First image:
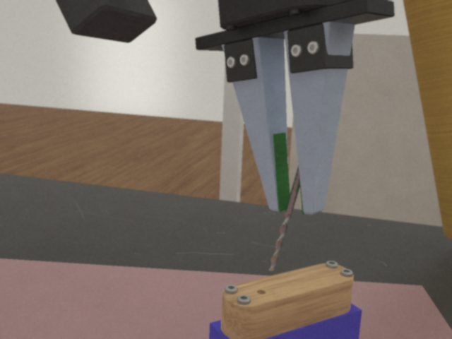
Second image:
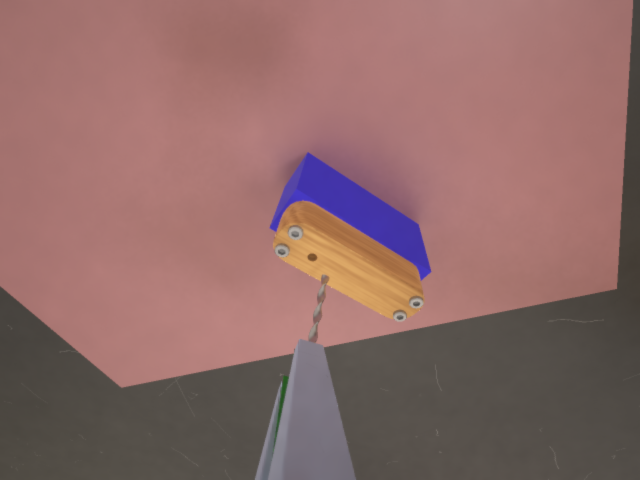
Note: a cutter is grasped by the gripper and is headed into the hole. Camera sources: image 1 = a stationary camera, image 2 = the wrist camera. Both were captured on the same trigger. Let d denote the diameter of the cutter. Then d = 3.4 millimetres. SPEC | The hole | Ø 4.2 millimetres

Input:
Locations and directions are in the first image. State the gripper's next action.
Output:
Tilt the cutter's back end 10° left and 10° away from the camera, pivoting on its leading end. Move the cutter 4.0 mm left and 5.3 mm towards the camera. Then guide it straight in.
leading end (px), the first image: (271, 270)
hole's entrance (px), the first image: (261, 292)
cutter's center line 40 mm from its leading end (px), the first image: (292, 197)
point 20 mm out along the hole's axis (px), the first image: (263, 252)
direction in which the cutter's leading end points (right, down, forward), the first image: [-0.20, 0.89, 0.41]
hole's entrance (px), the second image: (312, 257)
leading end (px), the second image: (325, 276)
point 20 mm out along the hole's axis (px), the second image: (306, 290)
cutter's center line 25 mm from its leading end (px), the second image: (313, 333)
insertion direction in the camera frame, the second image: [0.09, -0.57, 0.82]
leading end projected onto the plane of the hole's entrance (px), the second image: (327, 261)
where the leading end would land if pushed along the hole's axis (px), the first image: (270, 287)
